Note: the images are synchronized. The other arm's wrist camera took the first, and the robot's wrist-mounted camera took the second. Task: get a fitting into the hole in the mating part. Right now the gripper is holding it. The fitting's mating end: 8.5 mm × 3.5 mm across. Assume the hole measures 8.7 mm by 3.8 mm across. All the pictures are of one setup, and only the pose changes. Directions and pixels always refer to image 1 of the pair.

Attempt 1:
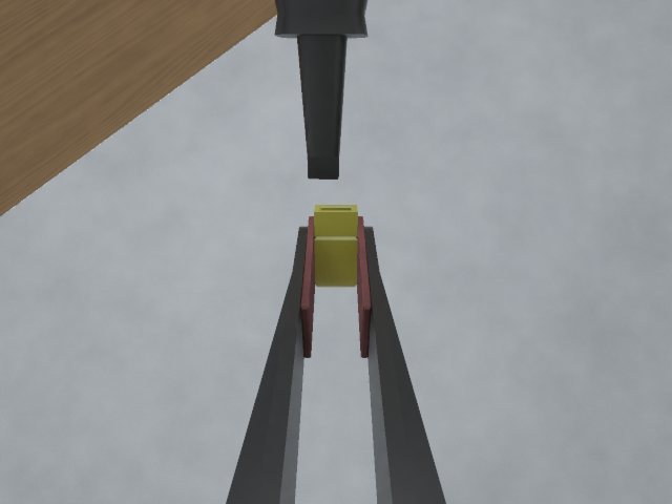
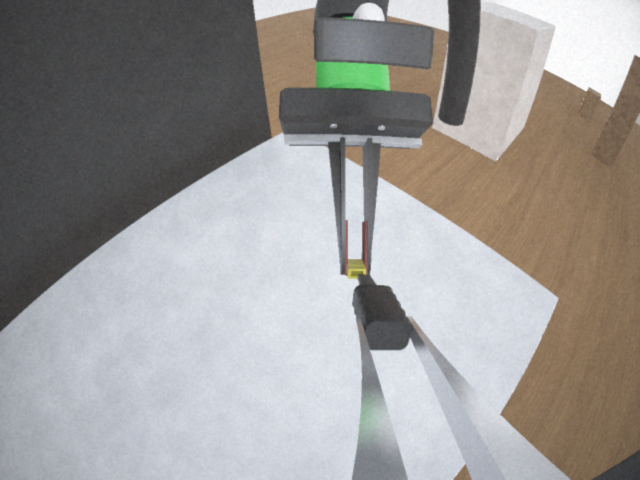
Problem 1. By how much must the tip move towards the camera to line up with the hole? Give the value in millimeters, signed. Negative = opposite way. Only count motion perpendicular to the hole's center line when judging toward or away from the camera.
-1.4
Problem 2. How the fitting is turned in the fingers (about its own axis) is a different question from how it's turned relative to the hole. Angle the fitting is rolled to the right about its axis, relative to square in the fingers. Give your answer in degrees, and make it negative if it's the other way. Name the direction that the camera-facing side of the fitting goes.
-4
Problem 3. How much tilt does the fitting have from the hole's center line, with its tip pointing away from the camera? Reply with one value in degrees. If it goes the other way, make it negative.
0
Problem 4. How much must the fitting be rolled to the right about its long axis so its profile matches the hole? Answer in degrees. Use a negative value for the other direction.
4
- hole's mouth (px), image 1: (336, 208)
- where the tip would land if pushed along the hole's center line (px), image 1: (324, 209)

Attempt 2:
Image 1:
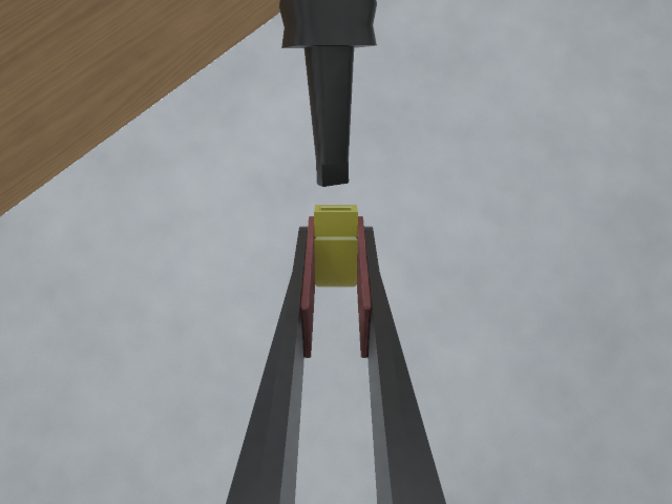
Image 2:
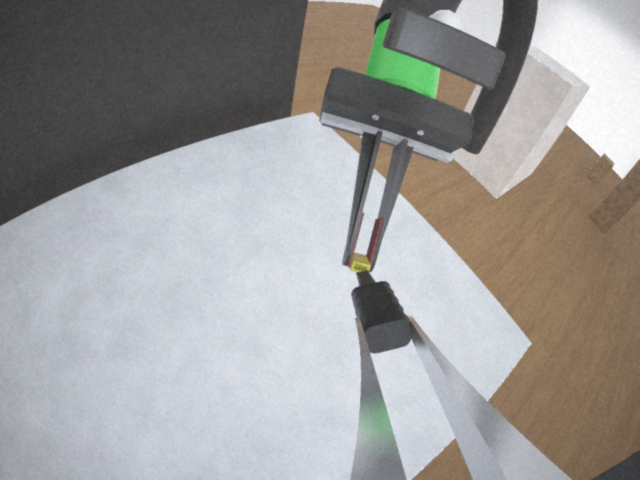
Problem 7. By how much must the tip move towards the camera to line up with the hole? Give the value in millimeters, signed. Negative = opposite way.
1.1
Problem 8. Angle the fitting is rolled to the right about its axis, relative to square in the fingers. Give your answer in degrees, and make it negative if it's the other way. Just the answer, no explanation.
13
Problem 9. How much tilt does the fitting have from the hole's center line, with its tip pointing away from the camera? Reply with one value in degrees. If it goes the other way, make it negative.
0
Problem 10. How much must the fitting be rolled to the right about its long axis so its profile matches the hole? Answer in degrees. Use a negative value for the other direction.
-28
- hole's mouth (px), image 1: (336, 208)
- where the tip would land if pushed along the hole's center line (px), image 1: (333, 207)

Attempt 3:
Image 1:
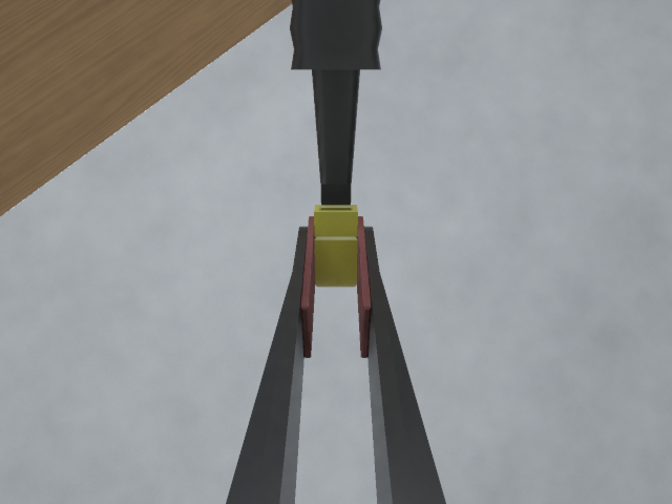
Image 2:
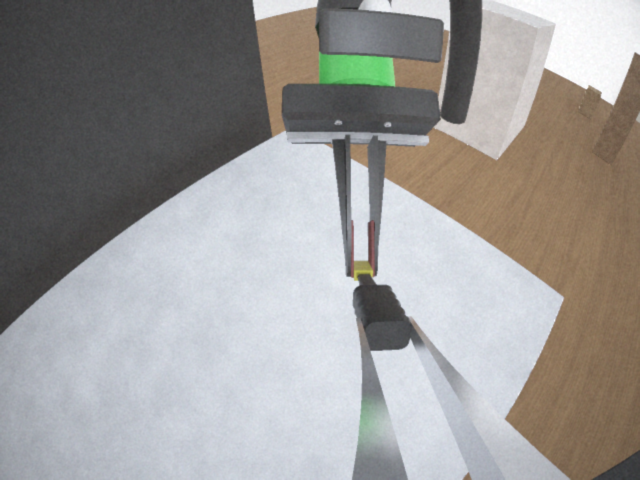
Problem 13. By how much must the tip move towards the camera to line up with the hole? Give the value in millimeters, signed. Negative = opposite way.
0.0
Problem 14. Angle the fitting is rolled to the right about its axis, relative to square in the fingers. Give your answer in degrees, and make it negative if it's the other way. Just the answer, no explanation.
0
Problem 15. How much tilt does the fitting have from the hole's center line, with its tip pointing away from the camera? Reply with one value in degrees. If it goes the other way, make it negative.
0
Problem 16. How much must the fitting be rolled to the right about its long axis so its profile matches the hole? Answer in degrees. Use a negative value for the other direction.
0
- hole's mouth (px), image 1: (336, 208)
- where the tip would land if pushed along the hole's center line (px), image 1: (336, 208)
